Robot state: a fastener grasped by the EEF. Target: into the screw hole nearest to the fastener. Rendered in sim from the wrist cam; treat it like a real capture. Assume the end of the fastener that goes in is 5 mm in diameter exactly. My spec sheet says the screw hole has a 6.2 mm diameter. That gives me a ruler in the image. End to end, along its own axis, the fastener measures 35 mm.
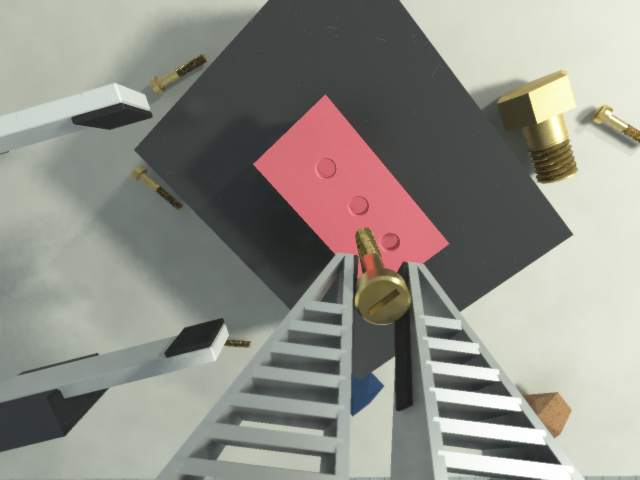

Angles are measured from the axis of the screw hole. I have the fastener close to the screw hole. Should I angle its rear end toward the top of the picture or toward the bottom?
Top
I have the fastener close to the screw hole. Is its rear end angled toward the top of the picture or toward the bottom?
Bottom
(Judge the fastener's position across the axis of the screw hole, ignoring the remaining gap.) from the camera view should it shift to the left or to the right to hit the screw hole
to the left
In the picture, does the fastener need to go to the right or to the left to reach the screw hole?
It needs to go to the left.
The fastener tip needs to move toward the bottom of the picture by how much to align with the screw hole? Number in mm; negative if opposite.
-2.3
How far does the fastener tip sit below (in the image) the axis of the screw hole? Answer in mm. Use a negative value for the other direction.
2.3
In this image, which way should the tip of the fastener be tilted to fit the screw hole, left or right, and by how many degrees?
Right, 3 degrees
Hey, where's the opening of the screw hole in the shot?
(358, 206)
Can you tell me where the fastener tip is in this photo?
(364, 235)
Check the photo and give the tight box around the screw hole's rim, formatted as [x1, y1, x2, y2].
[348, 197, 367, 215]
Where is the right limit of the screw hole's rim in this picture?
(367, 206)
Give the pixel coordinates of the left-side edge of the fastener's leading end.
(355, 235)
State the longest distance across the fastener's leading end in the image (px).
18 px
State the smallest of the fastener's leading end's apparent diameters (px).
17 px
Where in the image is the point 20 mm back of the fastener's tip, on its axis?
(372, 266)
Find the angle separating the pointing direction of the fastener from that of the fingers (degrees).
38°
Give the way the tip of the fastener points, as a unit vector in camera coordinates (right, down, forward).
[0.03, -0.33, 0.94]
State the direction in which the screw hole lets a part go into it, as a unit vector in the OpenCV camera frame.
[0.07, -0.29, 0.95]
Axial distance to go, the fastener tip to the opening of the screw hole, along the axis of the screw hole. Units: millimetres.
Can't tell exactly from nearly end-on: about 16 to 29 mm. A side view would settle it.
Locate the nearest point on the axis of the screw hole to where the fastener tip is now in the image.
(361, 227)
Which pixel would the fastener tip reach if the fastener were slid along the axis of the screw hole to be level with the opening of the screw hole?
(360, 213)
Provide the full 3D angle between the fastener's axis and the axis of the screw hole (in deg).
4°
